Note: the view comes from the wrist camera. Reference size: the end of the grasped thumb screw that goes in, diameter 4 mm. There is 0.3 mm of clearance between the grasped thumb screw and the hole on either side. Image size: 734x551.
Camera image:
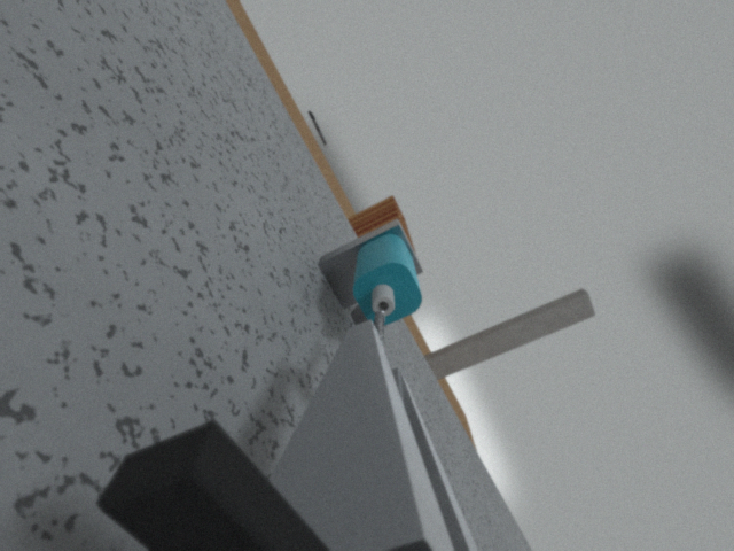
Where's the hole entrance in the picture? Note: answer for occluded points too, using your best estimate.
[383, 306]

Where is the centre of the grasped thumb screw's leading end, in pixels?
[379, 314]

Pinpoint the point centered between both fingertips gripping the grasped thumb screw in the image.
[378, 354]

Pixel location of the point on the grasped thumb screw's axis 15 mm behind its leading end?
[378, 329]

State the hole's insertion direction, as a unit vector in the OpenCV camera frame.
[0.02, -0.36, 0.93]

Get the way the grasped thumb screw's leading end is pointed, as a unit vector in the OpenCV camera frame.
[0.06, -0.24, 0.97]

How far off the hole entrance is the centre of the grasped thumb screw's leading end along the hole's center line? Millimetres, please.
11.1 mm

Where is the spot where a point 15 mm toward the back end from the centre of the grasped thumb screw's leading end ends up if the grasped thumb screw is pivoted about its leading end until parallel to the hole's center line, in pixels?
[380, 333]

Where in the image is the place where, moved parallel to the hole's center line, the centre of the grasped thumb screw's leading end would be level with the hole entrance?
[379, 302]

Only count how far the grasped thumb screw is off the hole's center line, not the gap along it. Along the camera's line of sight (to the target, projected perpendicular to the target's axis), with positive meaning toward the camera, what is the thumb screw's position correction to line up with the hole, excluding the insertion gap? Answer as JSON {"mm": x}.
{"mm": -1.7}

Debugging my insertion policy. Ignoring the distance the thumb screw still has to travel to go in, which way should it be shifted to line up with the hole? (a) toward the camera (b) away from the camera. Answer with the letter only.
b

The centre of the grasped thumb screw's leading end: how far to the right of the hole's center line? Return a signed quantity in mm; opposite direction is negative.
-1.4

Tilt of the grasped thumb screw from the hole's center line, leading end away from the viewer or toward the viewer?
away
